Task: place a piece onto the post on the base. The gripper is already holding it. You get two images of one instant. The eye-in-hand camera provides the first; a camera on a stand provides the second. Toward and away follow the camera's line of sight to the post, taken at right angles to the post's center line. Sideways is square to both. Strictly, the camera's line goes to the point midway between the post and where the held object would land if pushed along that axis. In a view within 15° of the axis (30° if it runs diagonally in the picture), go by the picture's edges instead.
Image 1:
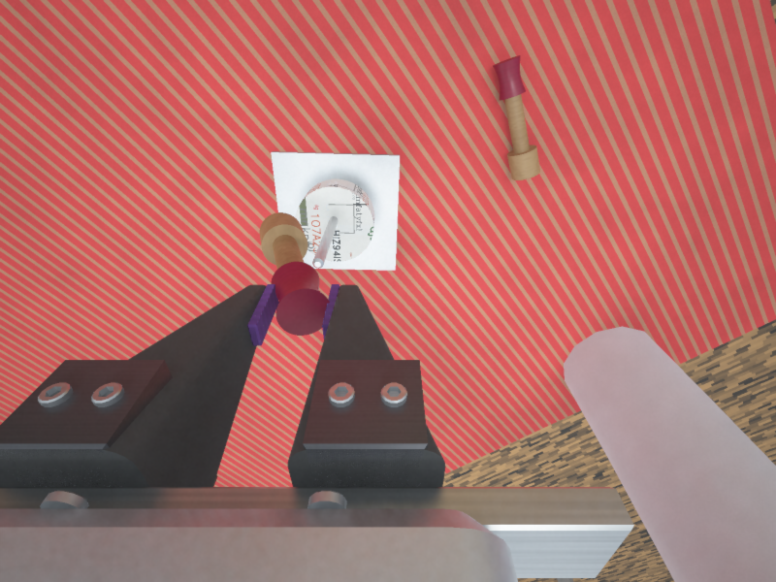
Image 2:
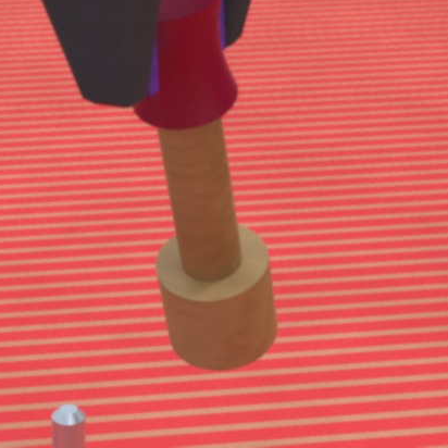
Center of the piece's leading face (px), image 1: (281, 232)
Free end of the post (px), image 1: (317, 264)
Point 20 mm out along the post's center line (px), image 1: (310, 284)
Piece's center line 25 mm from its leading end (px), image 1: (288, 256)
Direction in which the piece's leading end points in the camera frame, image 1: [-0.33, -0.46, 0.82]
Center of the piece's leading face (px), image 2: (223, 331)
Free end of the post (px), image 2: (68, 409)
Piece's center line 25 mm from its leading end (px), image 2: (204, 213)
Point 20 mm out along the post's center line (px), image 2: (66, 299)
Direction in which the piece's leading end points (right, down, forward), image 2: [0.17, 0.75, 0.64]
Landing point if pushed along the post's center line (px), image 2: (220, 417)
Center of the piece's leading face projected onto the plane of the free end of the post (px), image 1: (289, 219)
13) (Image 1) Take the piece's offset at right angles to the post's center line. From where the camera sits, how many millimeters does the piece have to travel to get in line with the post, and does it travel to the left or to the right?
20.0 mm, to the right
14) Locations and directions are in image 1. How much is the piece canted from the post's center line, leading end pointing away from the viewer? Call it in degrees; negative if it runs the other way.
10
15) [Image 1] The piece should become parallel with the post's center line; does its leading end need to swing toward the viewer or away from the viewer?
Toward
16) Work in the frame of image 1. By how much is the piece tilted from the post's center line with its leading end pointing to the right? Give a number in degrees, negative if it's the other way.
-16
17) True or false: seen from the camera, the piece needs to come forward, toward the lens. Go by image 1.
False
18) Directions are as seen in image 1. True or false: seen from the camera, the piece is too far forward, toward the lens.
True
